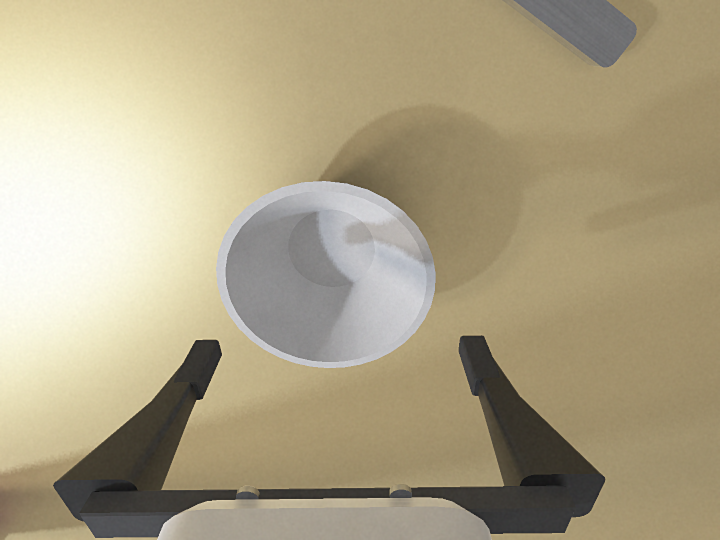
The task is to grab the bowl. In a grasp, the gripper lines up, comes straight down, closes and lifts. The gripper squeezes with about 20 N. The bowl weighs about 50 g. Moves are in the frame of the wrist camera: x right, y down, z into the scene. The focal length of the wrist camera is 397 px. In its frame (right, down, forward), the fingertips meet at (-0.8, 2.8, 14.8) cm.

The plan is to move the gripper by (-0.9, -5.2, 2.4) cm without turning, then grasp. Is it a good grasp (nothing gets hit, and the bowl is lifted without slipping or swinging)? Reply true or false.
true

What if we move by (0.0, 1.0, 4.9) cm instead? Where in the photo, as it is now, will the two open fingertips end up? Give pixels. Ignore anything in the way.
(255, 348) and (434, 345)

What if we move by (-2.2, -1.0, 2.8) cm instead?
(193, 312) and (393, 308)

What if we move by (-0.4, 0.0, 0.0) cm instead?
(210, 347) and (448, 343)

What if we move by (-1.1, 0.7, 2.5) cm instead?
(214, 352) and (418, 349)
